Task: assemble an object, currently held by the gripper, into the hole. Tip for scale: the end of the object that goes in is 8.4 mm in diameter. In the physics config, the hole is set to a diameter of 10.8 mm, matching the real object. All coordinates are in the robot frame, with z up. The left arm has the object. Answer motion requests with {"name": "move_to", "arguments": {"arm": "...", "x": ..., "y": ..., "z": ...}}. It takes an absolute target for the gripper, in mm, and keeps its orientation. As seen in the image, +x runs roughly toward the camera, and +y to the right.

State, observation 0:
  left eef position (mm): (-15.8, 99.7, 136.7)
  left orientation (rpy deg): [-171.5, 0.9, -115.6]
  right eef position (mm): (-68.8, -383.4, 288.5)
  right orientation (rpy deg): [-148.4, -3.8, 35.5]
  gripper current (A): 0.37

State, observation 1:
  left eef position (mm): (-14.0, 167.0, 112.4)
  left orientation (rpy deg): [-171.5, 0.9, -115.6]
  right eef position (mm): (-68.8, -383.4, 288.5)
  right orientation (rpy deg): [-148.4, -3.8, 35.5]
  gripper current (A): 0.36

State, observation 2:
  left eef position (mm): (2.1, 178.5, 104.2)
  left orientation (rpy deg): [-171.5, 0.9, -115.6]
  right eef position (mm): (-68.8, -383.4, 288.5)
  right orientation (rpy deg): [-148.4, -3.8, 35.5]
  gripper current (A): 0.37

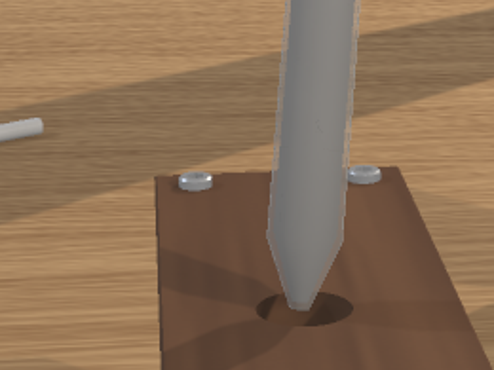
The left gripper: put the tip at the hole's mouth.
{"name": "move_to", "arguments": {"arm": "left", "x": 0.7, "y": 179.2, "z": 103.7}}
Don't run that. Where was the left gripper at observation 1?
(-14.0, 167.0, 112.4)
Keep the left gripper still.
{"name": "move_to", "arguments": {"arm": "left", "x": 2.1, "y": 178.5, "z": 104.2}}
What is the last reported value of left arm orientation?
[-171.5, 0.9, -115.6]
